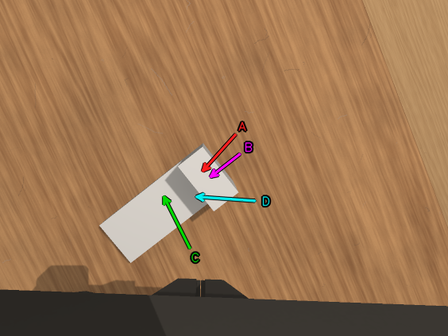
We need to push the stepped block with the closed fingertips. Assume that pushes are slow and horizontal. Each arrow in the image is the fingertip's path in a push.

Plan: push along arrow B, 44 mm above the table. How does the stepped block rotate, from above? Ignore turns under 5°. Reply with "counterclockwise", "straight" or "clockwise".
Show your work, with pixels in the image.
The push goes from (239, 154) to (210, 176).
In the image, it goes mostly left.
The center of mass is at (181, 192). Projected to the push's height, it's at (179, 200).
The push's line passes through the center of mass.
Pushing left, through the center of mass, slides it with almost no turn.
Answer: straight
